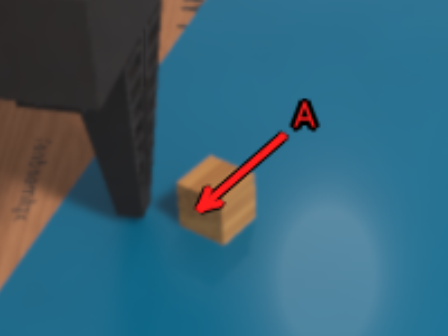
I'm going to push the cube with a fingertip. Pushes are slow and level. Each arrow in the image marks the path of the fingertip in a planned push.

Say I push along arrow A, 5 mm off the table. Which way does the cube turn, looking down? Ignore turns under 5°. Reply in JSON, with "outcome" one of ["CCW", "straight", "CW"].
{"outcome": "CCW"}
